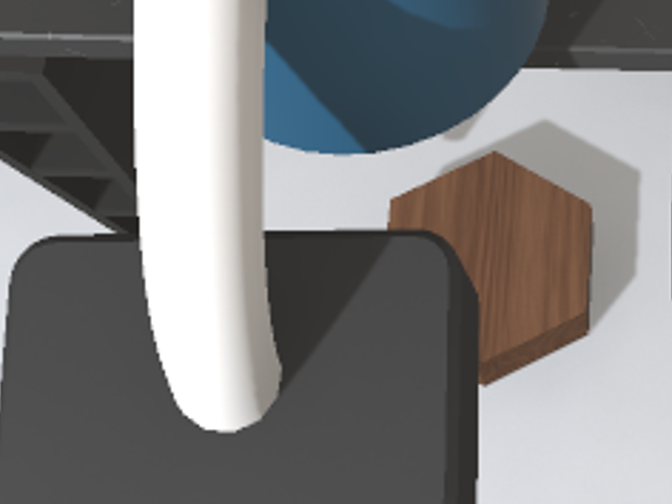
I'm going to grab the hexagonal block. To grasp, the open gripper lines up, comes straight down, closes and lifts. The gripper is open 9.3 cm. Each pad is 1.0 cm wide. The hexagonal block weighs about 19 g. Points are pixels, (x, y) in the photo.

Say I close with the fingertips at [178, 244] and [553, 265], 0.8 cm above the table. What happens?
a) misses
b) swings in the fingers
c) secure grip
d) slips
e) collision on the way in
e
